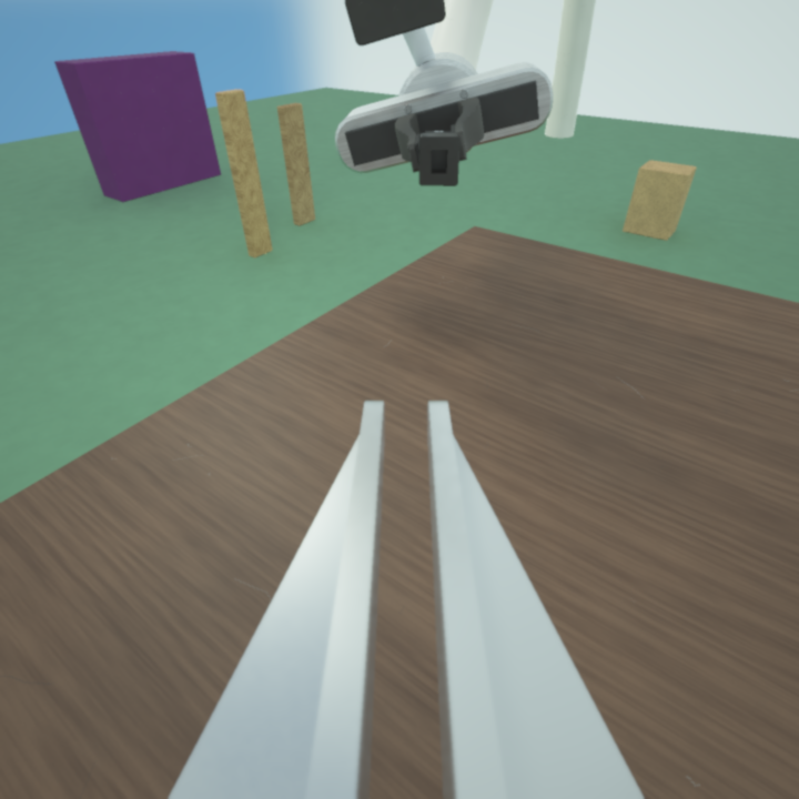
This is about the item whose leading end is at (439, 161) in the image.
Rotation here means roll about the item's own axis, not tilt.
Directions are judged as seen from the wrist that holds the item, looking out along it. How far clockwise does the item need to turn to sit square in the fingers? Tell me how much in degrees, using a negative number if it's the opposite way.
13
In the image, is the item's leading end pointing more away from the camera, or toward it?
Toward
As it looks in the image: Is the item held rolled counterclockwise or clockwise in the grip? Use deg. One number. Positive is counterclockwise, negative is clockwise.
-13
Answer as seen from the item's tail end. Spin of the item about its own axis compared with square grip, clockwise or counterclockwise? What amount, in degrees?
13° counterclockwise
